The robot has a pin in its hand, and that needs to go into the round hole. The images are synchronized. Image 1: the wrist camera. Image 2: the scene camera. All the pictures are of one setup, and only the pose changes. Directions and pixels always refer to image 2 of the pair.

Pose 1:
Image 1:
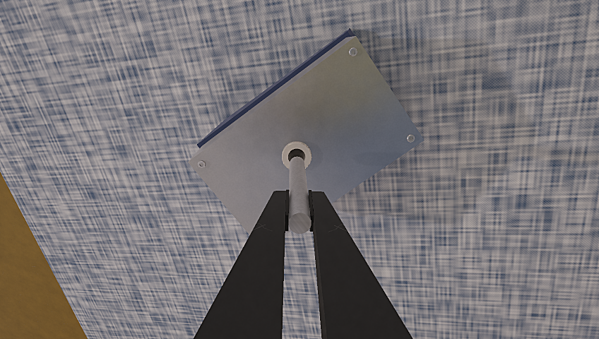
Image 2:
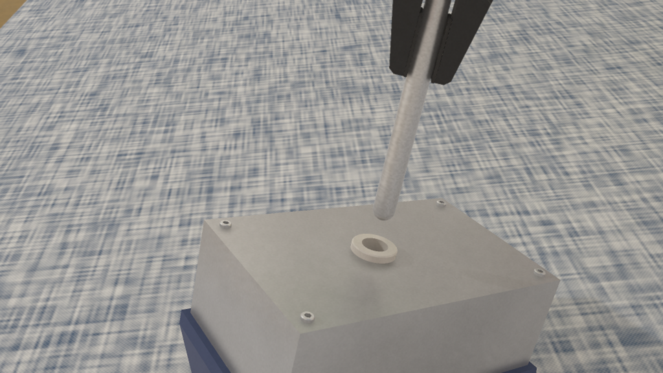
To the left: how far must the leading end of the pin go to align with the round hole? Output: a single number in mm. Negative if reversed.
0

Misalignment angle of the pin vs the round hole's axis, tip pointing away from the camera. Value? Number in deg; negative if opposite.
0

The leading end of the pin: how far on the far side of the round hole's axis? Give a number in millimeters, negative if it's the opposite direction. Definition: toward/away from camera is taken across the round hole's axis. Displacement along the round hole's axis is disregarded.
0

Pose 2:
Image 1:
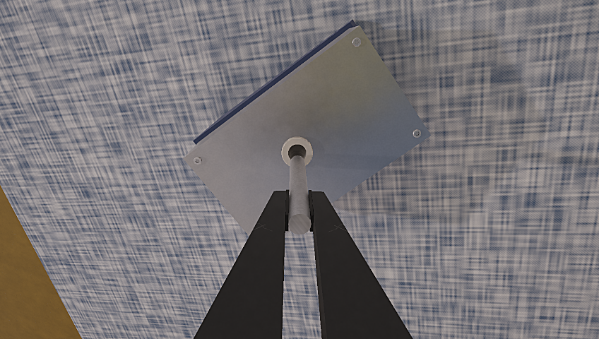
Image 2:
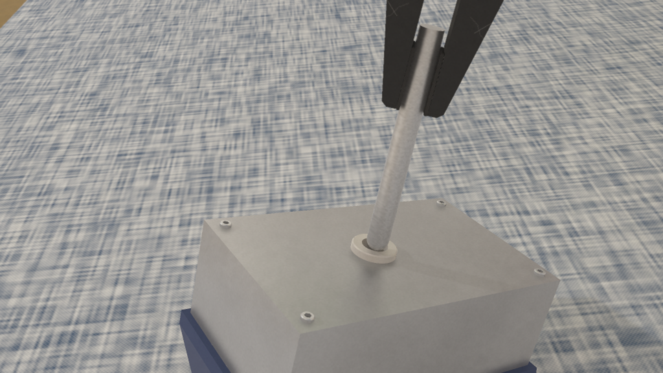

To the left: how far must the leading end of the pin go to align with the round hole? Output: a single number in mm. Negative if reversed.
1

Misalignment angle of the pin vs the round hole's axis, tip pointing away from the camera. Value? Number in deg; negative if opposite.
1

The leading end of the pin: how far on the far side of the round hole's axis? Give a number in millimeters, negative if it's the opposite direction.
-4
